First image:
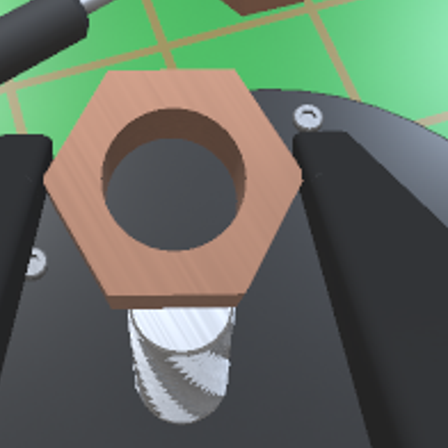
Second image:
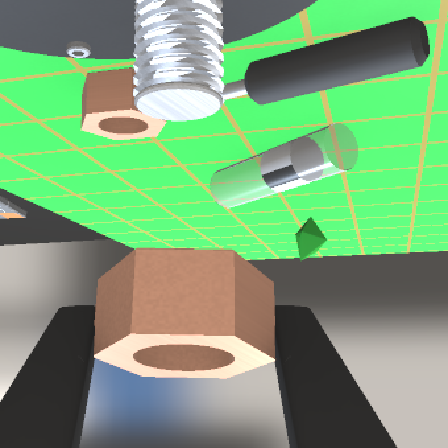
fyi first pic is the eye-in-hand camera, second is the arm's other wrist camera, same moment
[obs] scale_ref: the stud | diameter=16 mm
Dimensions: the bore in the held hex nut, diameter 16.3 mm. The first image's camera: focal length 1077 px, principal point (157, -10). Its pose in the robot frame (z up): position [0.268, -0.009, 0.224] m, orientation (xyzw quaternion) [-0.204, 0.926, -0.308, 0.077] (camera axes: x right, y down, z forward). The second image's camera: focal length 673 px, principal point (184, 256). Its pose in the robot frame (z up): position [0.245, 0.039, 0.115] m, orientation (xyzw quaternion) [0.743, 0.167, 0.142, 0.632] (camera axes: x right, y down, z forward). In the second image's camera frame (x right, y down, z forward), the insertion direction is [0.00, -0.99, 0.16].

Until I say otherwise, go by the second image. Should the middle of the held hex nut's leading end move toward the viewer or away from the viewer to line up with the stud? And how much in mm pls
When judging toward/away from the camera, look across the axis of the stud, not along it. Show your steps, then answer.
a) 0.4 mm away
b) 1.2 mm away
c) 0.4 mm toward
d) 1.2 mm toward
The second image: leading end at (185, 279), stud at (178, 105)
The first image: leading end at (171, 202), stud at (181, 301)
Let g be the gap along the axis, d the offset away from the second image's camera, and s the offset to the right in the second image
s ≈ 1.2 mm
In the second image it looks 28.4 mm out along the axis: 0.93 g + 0.37 d = 28.4
In the first image it looks 11.9 mm out along the axis: 0.36 g + 0.93 d - 0.01 s = 11.9
Solving: g = 30.1 mm, d = 1.2 mm
Answer: d
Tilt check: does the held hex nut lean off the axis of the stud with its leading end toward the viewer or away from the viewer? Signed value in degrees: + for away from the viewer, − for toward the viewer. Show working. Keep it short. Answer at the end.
If it were straight, the held hex nut would be seen about 83° from end-on
It's seen about 68° from end-on
Its rear end leans 83 - 68 = 15° toward the viewer, so its leading end points away from the viewer
Answer: +15
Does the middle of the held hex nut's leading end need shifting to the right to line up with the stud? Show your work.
Leading end at (185, 279), stud at (178, 105)
Gap along the axis ≈ 30.0 mm
Pushed straight on, it lands at (185, 108)
Its miss has a component of 7.0 px to the right
Scale that way ≈ 5.74 px/mm
Offset = 7.0 / 5.74 = 1.2 mm
Answer: no
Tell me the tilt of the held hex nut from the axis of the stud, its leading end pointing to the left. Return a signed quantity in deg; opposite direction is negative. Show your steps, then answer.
Leading end at (185, 279)
10 mm back along its center line: (184, 336)
If it were straight, that would be at (185, 339)
The difference has a component of 1.5 px to the left
At about 6.1 px/mm, that's 1.5 / 6.1 = 0.2 mm
Its rear end leans asin(0.2 / 10) = 1° that way, so its leading end points to the right
Answer: -1
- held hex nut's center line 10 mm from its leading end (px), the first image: (173, 184)
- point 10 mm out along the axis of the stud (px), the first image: (181, 274)
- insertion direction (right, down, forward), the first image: [0.02, 0.60, 0.80]
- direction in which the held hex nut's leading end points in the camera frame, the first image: [-0.01, 0.38, 0.92]
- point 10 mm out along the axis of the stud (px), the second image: (178, 161)
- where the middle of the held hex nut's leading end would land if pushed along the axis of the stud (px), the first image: (172, 292)
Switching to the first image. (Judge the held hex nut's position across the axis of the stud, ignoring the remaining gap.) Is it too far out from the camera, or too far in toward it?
Too far out from the camera, 1.3 mm.
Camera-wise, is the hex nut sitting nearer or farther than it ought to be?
farther
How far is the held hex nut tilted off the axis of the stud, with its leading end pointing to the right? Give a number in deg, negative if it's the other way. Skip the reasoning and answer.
-1
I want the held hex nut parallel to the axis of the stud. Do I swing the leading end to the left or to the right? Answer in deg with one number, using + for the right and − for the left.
+1
